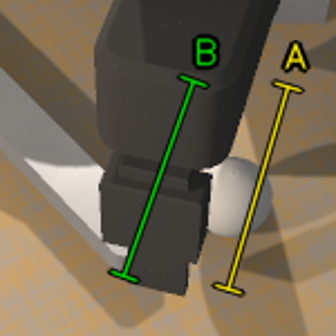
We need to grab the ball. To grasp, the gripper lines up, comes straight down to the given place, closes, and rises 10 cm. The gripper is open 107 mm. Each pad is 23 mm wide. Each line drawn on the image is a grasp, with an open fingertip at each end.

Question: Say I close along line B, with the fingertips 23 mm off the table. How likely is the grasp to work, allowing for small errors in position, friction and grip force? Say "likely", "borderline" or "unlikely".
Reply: unlikely
